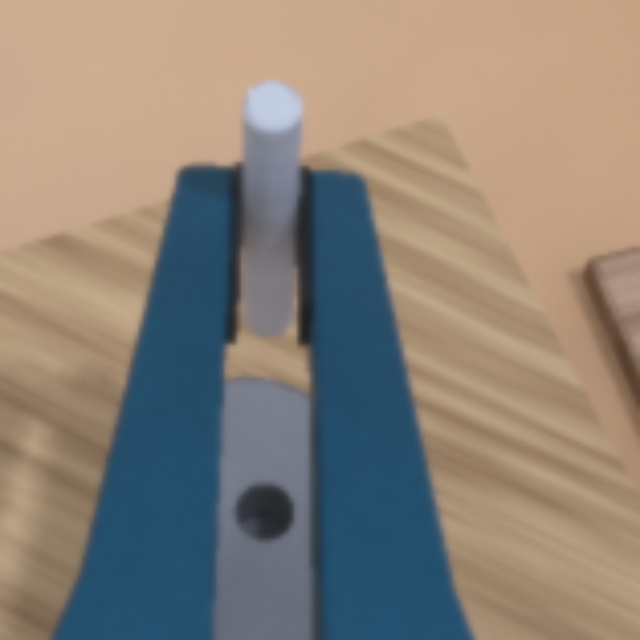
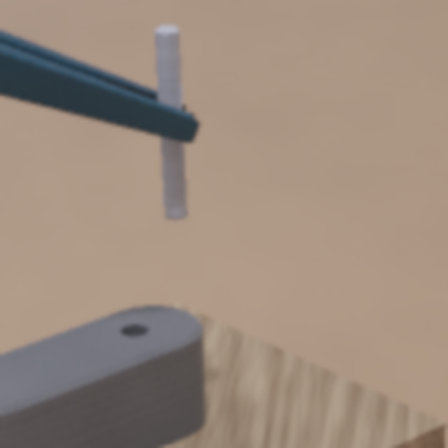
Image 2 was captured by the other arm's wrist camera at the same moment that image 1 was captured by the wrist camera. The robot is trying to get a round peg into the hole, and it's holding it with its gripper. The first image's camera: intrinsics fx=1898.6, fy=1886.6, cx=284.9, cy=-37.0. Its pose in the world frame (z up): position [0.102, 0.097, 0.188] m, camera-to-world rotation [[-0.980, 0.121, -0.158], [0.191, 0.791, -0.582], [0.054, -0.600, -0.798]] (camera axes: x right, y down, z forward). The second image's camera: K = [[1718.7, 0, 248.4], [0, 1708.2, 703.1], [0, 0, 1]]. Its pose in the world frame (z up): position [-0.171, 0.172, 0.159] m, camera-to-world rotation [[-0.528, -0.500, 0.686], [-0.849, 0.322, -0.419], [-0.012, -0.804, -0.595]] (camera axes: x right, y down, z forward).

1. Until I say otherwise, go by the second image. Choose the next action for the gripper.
Tilt the round peg's rear end 2 degrees towards the camera, pivoting on its tip. Shift the round peg 8.2 mm left and 3.2 mm towards the camera. Then slide it straight in.
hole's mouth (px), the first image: (264, 511)
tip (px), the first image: (268, 316)
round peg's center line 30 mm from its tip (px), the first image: (271, 115)
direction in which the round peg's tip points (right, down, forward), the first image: [-0.01, 0.60, 0.80]
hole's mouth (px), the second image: (134, 330)
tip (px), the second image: (176, 217)
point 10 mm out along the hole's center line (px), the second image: (131, 277)
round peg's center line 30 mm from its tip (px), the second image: (167, 37)
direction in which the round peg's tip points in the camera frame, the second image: [0.02, 0.83, 0.56]
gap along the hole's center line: 19.4 mm
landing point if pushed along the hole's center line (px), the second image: (180, 321)
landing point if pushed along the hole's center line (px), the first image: (258, 415)
